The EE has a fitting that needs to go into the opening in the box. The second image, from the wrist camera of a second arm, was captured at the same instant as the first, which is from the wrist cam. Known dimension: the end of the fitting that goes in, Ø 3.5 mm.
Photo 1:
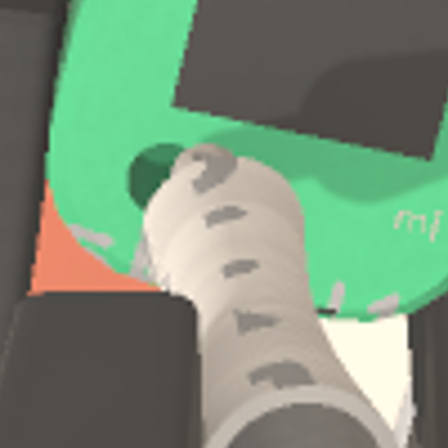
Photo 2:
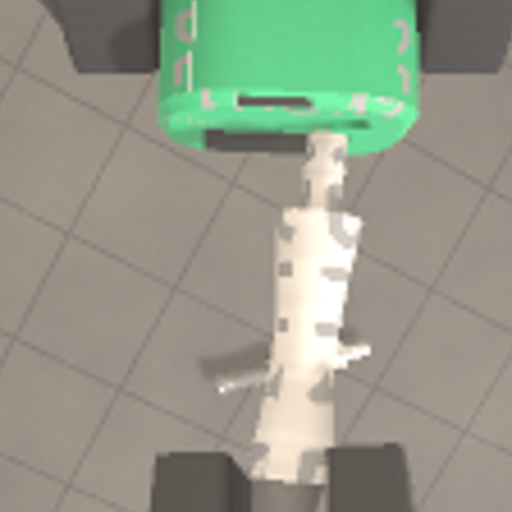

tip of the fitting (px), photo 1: [205, 175]
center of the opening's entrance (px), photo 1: [166, 180]
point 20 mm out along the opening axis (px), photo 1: [167, 365]
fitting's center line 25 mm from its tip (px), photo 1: [280, 417]
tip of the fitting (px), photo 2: [328, 136]
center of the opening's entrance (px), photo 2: [349, 124]
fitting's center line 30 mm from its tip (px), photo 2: [289, 479]
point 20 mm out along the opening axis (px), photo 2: [346, 354]
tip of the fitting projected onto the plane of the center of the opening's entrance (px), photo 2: [328, 126]
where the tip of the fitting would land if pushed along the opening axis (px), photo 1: [205, 168]

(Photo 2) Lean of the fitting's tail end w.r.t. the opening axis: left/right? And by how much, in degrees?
left, 6°

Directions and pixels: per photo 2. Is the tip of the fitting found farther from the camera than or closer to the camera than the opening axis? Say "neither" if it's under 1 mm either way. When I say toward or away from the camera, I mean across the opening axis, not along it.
neither

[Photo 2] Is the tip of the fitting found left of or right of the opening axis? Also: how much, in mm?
left, 1.9 mm

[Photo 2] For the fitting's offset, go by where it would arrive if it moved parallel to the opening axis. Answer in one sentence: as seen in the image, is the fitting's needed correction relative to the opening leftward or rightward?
Its needed correction is rightward.

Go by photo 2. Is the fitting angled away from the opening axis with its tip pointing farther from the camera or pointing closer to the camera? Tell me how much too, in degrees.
closer, 1°
